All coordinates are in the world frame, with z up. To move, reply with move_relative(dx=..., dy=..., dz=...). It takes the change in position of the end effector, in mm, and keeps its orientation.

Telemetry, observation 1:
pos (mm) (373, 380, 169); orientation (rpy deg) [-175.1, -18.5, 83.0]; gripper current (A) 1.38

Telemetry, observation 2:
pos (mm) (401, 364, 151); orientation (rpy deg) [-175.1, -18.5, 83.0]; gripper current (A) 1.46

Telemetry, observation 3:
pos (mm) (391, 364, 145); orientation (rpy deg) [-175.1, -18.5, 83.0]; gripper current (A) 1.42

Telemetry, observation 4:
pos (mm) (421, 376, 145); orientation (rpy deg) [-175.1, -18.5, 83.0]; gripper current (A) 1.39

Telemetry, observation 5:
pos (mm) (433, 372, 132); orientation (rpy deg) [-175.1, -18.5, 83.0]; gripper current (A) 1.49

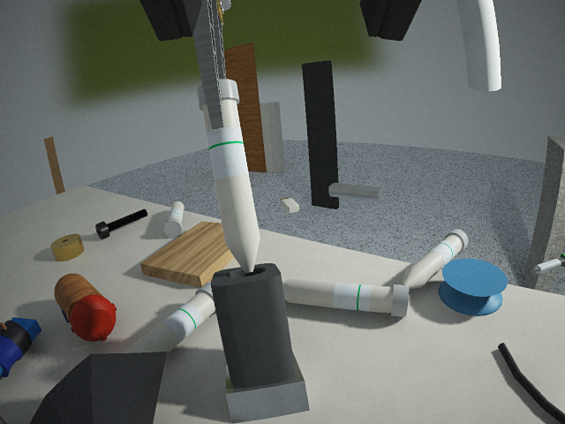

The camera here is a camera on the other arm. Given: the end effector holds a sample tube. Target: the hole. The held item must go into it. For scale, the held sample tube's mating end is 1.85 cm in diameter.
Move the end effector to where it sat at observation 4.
move_relative(dx=-12, dy=4, dz=13)
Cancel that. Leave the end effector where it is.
move_relative(dx=0, dy=0, dz=0)
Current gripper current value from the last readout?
1.49 A
